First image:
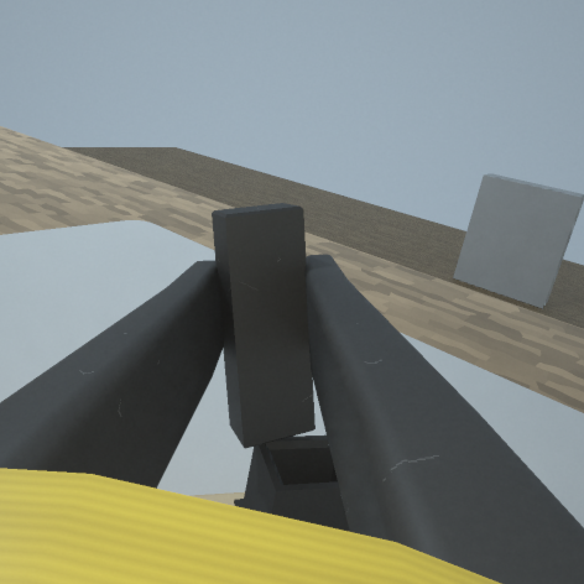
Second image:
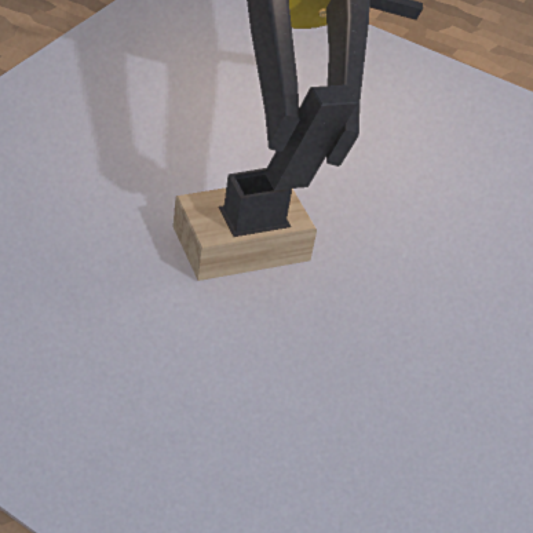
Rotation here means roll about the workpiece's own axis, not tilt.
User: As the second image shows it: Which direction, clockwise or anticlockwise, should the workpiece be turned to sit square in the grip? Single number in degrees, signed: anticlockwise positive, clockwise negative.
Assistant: -24.0
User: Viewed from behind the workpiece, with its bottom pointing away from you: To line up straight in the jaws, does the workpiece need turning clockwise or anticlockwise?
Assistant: Clockwise
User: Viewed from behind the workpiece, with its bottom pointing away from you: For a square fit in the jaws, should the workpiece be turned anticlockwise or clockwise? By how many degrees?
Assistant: Clockwise, 24.0°
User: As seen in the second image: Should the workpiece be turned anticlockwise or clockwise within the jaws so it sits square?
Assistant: Clockwise
